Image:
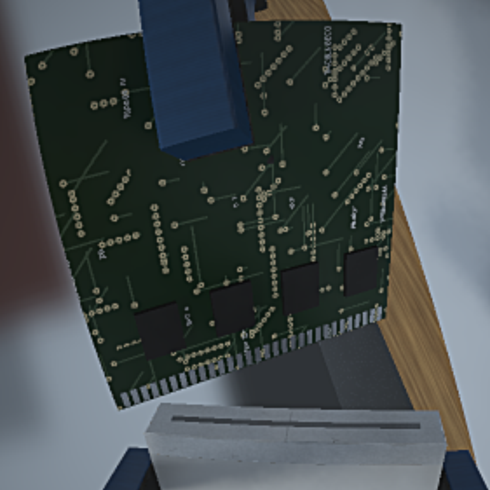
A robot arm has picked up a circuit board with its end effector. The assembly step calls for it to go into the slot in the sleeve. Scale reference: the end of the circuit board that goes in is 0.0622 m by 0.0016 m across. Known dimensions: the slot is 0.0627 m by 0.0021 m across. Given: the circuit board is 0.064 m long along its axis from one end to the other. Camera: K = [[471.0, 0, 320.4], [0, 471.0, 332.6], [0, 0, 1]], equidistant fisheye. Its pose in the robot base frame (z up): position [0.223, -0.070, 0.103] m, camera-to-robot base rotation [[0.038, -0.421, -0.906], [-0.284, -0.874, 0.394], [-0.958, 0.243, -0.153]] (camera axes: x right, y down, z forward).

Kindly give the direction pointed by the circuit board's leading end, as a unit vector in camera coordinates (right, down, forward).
[0.01, 0.81, 0.59]
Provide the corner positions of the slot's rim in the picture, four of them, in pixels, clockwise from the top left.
[175, 415], [417, 423], [418, 428], [172, 420]
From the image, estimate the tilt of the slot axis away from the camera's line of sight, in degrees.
51
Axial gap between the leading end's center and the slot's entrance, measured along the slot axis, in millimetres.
22.6 mm
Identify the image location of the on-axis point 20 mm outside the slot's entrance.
[290, 354]
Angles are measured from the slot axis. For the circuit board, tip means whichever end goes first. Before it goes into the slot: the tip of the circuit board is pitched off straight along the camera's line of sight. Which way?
Away from the lens
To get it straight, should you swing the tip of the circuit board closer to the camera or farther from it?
closer
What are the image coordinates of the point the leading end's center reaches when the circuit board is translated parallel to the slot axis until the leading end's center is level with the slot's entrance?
[268, 441]
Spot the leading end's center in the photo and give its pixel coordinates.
[261, 359]
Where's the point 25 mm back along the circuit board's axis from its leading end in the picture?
[250, 250]
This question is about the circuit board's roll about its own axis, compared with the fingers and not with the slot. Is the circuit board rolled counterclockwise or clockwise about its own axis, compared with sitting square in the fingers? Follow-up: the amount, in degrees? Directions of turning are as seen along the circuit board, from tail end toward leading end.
34 degrees counterclockwise
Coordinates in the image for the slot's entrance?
[293, 424]
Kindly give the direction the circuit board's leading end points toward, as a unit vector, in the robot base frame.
[-0.87, -0.48, 0.10]
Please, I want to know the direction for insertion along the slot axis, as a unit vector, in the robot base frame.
[-0.80, -0.58, 0.14]
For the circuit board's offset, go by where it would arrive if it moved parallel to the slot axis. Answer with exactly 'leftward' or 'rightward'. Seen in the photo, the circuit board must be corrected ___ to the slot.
rightward
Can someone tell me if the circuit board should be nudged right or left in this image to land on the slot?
It should be nudged right.
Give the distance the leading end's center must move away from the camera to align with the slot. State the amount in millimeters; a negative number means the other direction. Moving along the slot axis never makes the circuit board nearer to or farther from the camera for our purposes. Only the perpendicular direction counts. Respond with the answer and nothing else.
5.9
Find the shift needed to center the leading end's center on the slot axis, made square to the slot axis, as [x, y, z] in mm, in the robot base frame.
[-3.7, 3.4, -6.9]
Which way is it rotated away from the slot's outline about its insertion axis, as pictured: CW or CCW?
CCW
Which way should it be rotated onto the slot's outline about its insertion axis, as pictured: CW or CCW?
CW
